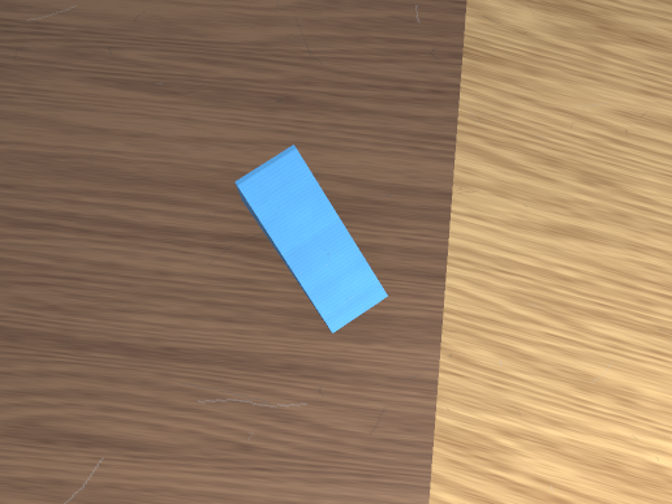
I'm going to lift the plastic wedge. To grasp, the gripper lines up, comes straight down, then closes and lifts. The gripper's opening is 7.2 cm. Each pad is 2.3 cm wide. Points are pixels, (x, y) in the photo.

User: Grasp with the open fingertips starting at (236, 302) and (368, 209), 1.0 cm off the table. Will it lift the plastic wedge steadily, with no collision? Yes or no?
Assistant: Yes
